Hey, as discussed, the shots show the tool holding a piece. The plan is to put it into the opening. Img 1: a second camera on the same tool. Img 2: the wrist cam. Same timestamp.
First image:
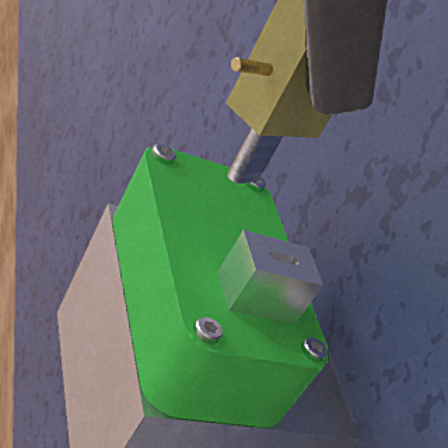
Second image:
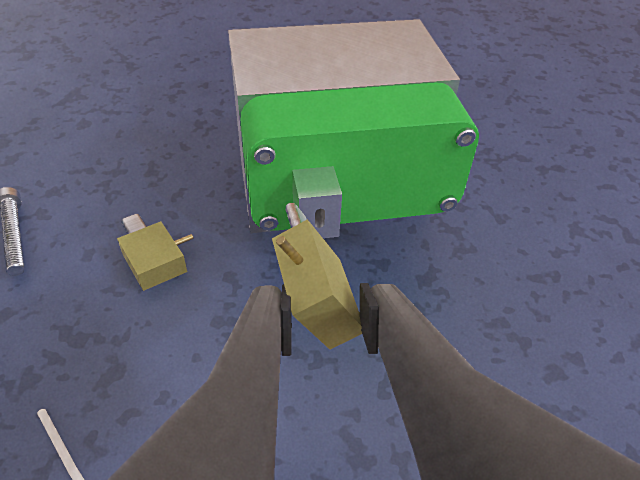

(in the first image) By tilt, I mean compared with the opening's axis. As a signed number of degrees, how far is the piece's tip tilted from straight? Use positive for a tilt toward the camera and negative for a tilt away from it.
+3.9°

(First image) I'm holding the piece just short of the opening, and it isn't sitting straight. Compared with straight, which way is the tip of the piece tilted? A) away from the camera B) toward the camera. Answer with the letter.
B

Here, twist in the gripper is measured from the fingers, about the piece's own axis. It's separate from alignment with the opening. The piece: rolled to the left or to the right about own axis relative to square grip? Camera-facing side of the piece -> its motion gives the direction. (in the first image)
Right

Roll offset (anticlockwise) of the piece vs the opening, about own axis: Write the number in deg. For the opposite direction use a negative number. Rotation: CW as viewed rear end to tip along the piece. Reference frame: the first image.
28.2

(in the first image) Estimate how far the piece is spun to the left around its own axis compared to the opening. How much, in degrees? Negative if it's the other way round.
-28.2

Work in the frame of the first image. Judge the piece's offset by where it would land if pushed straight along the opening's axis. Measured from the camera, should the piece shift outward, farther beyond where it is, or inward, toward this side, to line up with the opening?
Outward

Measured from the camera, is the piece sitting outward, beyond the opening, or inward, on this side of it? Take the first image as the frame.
Inward

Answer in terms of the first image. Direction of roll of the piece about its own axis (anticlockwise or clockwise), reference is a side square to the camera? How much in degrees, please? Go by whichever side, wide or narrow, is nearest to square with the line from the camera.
33.4° clockwise

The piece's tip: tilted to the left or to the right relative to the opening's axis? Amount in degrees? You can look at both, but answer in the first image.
1.6° right
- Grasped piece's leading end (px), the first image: (242, 178)
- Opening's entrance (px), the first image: (283, 257)
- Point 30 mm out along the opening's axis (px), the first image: (353, 154)
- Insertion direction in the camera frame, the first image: [-0.51, 0.64, 0.57]
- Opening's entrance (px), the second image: (319, 218)
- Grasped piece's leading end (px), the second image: (295, 212)
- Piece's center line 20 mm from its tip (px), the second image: (315, 274)
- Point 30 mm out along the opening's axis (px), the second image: (339, 294)
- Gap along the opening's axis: 23 mm
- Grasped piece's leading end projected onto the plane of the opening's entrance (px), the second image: (283, 154)
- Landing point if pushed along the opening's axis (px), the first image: (190, 267)

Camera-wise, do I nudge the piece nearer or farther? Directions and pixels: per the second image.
farther

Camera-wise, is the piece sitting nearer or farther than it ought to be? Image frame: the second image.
nearer
